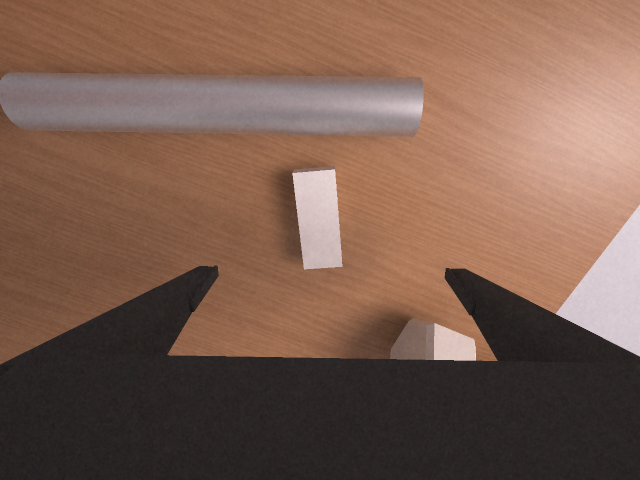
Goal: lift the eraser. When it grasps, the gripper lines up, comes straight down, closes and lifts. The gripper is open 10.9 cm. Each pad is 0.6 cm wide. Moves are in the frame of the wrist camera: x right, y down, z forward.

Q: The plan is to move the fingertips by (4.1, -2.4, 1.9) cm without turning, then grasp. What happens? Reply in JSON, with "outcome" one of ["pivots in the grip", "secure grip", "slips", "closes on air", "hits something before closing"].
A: {"outcome": "hits something before closing"}

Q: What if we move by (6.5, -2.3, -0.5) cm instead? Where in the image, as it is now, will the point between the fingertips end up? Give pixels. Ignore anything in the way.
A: (469, 223)
